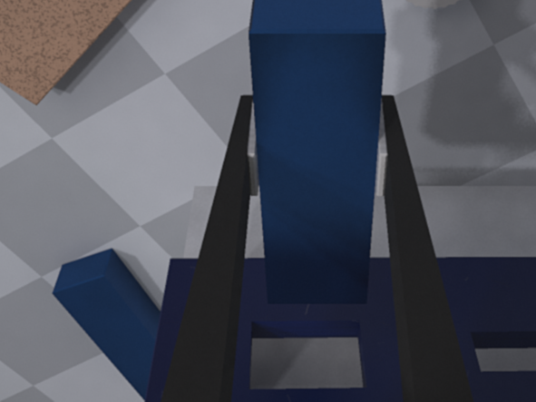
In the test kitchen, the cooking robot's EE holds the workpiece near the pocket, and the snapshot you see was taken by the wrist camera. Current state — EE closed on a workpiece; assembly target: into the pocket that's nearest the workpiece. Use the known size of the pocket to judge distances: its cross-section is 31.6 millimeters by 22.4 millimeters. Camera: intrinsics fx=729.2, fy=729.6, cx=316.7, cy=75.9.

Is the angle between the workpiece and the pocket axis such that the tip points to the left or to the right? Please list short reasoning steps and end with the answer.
Tip at (317, 278)
50 mm back along its center line: (317, 145)
If it were straight, that would be at (324, 128)
The difference has a component of 6.6 px to the left
At about 4.3 px/mm, that's 6.6 / 4.3 = 1.5 mm
Its back end leans asin(1.5 / 50) = 2° that way, so its tip points to the right
So: right
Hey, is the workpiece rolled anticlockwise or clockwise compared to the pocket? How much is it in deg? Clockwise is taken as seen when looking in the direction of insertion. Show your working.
Across its tip, its midline runs from (271, 278) to (362, 278)
Matched to the pocket, that would run from (271, 280) to (362, 277)
So it's rolled about 2° clockwise
So: 2 degrees clockwise
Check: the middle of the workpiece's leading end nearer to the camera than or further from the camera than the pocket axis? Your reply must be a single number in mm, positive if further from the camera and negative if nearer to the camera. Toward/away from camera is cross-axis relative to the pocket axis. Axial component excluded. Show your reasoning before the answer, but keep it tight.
Tip at (317, 278), pocket at (306, 352)
Gap along the axis ≈ 23.1 mm
Pushed straight in, it lands at (314, 335)
Its miss has a component of 18.0 px further from the camera
Scale that way ≈ 2.93 px/mm
Offset = 18.0 / 2.93 = 6.1 mm
So: 6.1
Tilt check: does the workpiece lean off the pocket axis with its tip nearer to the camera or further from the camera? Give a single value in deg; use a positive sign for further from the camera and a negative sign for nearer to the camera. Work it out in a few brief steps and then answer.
If it were straight, the workpiece would be seen about 43° from end-on
It's seen about 36° from end-on
Its back end leans 43 - 36 = 7° nearer to the camera, so its tip points further from the camera
So: 7
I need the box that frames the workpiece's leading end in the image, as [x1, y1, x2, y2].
[270, 255, 364, 303]
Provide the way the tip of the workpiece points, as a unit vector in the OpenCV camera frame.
[0.00, 0.78, 0.62]
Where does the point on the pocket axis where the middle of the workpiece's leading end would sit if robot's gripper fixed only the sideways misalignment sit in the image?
(309, 295)
